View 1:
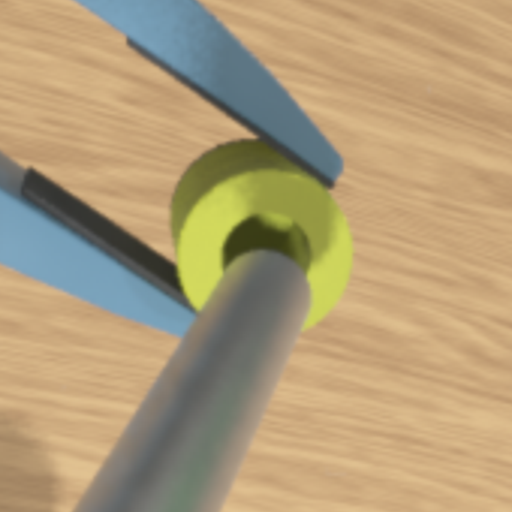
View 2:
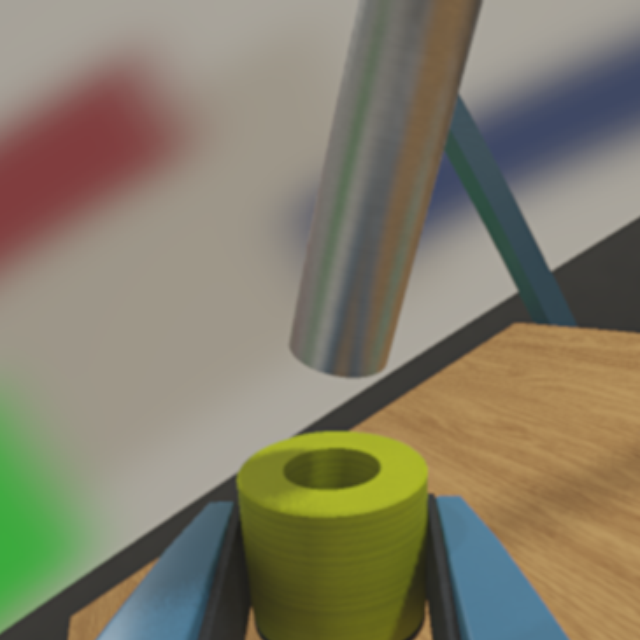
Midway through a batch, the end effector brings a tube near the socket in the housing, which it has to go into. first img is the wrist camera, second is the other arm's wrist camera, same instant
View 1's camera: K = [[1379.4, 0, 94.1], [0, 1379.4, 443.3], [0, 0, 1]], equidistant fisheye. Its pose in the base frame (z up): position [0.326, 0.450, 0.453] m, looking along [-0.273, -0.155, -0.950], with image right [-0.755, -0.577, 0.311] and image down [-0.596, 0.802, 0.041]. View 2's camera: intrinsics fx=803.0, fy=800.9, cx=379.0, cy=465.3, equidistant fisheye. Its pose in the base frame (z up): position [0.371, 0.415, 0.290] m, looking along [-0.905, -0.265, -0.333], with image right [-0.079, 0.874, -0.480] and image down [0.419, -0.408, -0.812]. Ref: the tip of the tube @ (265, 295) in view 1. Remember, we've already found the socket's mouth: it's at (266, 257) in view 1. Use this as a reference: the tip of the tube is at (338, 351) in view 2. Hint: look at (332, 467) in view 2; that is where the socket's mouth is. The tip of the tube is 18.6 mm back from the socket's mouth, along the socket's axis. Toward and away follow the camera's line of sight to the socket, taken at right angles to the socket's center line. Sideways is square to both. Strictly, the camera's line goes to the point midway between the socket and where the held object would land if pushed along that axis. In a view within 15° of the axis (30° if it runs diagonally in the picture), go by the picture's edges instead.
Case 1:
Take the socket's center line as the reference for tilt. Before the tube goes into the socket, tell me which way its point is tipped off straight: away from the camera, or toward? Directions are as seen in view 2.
Away
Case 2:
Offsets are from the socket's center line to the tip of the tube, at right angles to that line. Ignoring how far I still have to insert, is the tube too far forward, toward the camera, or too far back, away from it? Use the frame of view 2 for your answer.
It's too far forward.
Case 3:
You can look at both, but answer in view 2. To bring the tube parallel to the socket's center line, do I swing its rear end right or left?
Left
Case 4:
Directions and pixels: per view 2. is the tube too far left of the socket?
no
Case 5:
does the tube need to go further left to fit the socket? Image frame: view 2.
yes
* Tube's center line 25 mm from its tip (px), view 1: (229, 362)
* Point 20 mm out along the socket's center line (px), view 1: (281, 294)
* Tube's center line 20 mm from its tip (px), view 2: (368, 217)
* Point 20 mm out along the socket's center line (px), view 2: (325, 338)
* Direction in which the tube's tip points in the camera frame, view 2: [-0.22, 0.78, 0.59]
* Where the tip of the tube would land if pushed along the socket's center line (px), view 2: (343, 472)
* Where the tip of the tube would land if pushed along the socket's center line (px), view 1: (252, 260)
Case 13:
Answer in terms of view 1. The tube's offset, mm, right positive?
-2 mm
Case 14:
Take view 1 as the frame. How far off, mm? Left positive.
2 mm
